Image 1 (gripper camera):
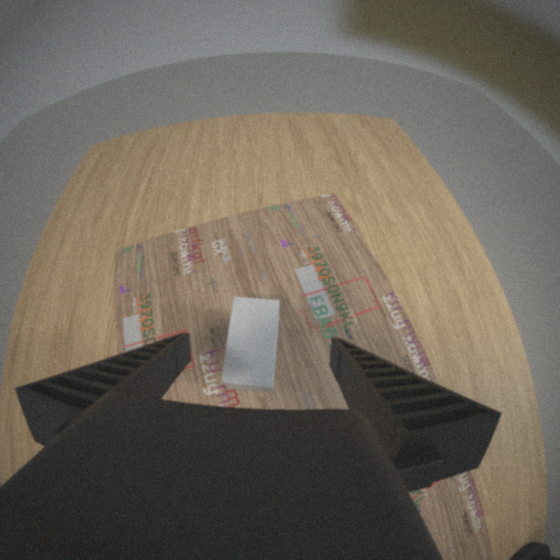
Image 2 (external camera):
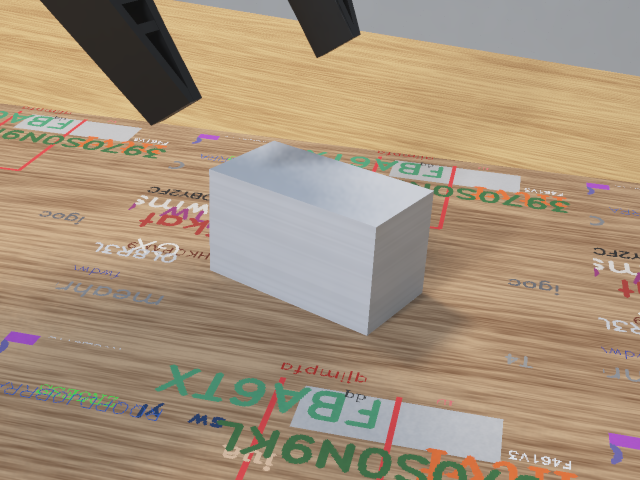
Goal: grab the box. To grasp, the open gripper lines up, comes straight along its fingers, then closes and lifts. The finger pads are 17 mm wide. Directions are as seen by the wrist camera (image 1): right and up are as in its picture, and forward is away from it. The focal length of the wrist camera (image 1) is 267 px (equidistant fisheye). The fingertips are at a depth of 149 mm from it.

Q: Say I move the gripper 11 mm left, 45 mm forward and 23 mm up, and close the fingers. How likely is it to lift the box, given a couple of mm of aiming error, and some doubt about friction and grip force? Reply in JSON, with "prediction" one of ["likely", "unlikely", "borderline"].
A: {"prediction": "unlikely"}

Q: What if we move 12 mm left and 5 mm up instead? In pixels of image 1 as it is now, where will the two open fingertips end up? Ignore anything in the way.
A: [172, 338] and [310, 344]

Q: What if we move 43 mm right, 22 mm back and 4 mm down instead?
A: [259, 367] and [413, 363]

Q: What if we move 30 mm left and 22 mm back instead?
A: [129, 352] and [278, 364]

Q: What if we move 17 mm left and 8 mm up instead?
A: [163, 332] and [300, 338]

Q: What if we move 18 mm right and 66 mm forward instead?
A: [237, 328] and [337, 330]

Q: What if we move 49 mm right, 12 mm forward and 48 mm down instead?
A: [273, 413] and [390, 408]

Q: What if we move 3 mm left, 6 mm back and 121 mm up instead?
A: [188, 146] and [323, 145]
